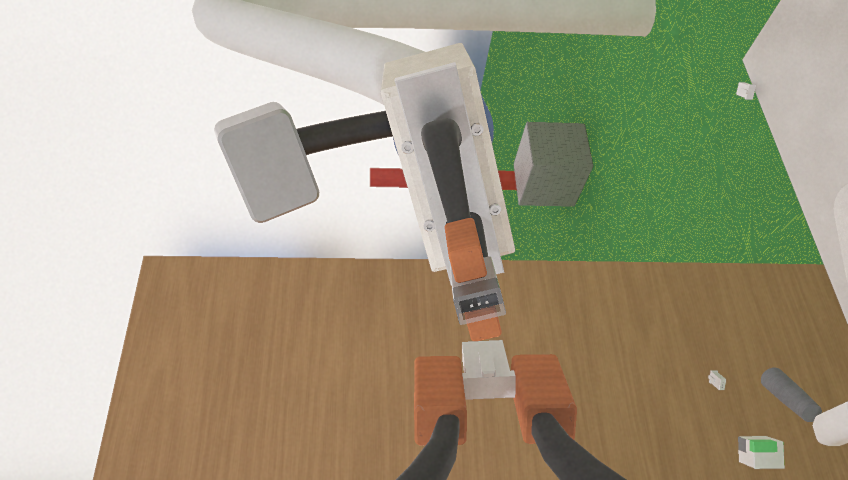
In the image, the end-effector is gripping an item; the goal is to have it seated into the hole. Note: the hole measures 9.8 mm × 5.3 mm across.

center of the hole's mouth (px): (479, 306)
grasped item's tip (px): (482, 349)
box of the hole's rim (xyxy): [458, 292, 500, 320]
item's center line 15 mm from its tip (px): (489, 386)
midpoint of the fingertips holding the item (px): (485, 372)
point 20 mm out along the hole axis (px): (486, 342)
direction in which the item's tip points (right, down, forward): [-0.01, -0.35, 0.94]
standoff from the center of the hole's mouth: 21.2 mm
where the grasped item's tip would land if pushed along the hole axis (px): (475, 310)
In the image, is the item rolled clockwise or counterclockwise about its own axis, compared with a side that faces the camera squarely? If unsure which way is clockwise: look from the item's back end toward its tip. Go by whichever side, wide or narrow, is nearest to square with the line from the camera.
clockwise
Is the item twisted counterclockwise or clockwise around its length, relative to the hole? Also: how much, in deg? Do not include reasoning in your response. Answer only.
clockwise, 12°
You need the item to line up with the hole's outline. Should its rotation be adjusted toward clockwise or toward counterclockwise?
It should be adjusted toward counterclockwise.
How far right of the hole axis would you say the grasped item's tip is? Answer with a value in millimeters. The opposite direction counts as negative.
-1.2
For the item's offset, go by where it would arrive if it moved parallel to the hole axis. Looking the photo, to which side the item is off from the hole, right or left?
Left
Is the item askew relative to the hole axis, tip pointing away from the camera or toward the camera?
toward
